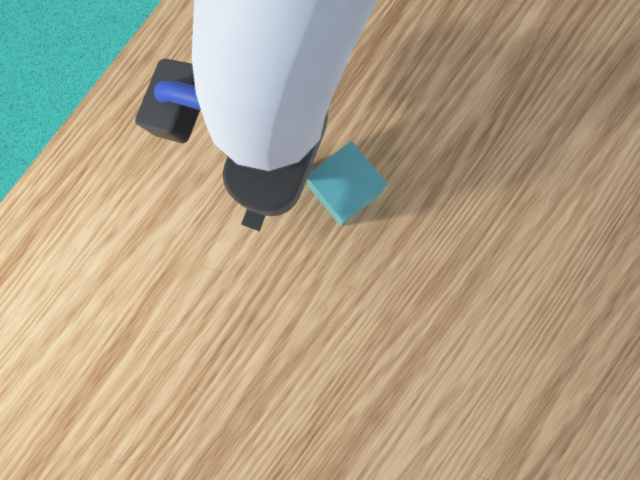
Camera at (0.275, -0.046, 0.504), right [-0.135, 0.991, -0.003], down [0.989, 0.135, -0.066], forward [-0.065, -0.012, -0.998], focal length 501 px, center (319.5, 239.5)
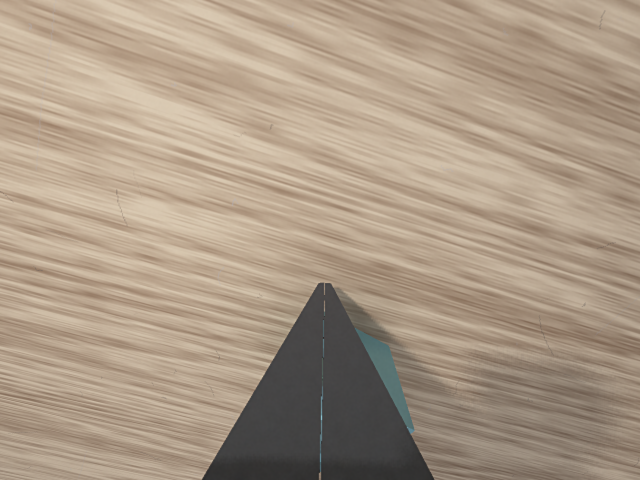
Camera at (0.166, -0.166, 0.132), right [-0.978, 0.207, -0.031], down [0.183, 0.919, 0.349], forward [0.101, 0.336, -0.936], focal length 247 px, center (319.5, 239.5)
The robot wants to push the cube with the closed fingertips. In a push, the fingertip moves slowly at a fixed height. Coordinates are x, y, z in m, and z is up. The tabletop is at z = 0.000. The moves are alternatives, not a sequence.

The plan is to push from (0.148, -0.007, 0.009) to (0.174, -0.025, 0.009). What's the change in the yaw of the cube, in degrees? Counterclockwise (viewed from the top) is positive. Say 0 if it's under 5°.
0

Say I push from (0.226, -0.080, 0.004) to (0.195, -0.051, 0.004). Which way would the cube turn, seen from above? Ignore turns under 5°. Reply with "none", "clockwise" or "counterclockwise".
clockwise

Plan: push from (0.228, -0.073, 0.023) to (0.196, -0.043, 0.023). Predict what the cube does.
It slides along with almost no turn.

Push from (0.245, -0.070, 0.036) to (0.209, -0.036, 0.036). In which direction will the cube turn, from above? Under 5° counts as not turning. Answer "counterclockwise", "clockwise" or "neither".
counterclockwise
